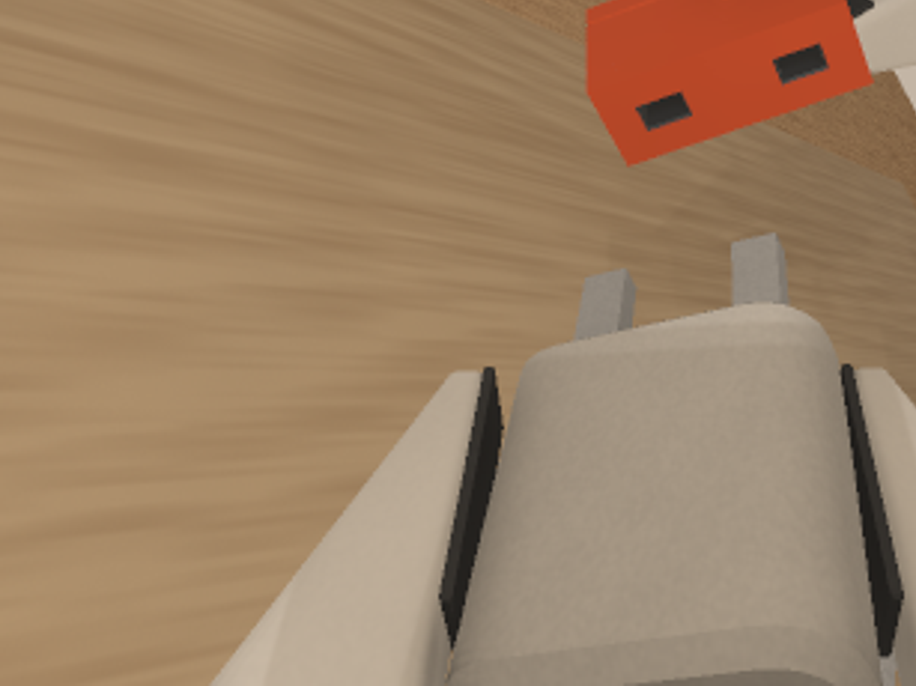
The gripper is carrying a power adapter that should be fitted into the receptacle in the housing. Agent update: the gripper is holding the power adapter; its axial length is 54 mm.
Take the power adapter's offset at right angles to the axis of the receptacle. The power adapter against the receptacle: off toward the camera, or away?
away
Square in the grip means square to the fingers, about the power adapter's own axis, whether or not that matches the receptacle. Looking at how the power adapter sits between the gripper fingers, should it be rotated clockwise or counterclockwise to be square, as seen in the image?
Clockwise
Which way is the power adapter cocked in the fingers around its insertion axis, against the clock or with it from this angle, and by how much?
Against the clock, 21°
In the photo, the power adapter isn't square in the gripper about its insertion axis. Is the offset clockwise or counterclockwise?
Counterclockwise
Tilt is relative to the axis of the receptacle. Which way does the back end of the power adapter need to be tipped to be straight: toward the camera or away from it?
The back end needs to be tipped away from the camera.
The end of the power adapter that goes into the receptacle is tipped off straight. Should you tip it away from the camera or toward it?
toward
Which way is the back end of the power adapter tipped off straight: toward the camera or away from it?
The back end is tipped toward the camera.
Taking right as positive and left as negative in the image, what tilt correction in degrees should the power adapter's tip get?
-8°
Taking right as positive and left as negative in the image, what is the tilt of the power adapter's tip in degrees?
8°
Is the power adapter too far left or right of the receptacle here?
left
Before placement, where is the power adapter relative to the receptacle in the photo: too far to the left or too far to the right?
It's too far to the left.
